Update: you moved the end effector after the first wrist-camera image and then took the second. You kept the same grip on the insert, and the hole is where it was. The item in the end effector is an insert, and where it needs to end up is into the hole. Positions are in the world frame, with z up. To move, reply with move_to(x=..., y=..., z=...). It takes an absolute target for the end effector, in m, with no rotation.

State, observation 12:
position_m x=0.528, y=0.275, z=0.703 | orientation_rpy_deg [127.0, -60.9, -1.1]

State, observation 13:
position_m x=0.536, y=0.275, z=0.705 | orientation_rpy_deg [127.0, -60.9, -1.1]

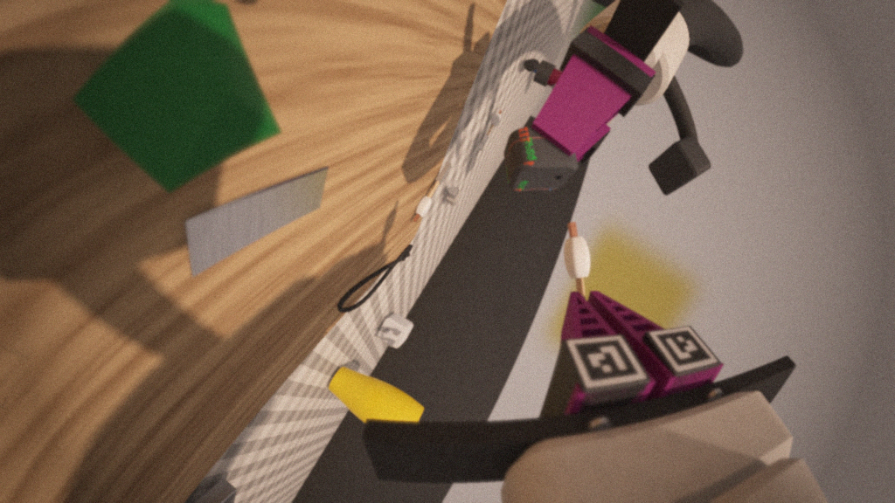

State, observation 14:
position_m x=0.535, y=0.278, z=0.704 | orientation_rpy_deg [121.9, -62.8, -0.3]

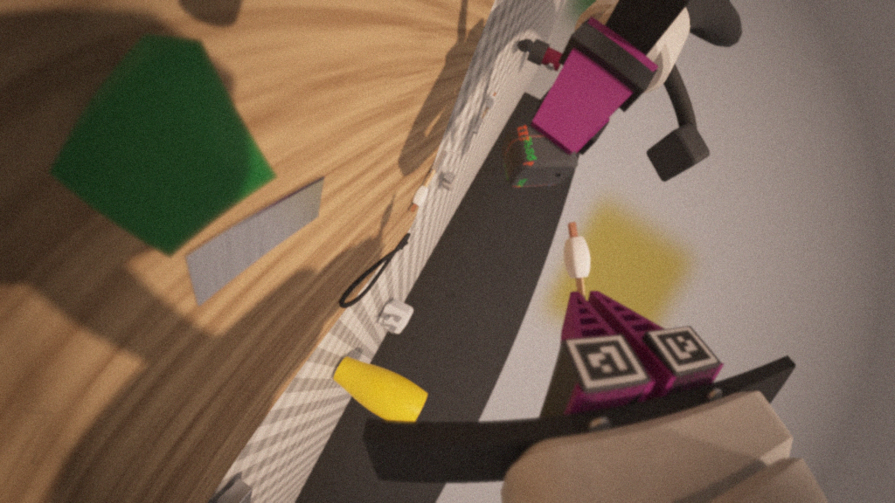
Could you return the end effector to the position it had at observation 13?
move_to(x=0.536, y=0.275, z=0.705)

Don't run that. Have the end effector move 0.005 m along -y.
move_to(x=0.535, y=0.273, z=0.704)
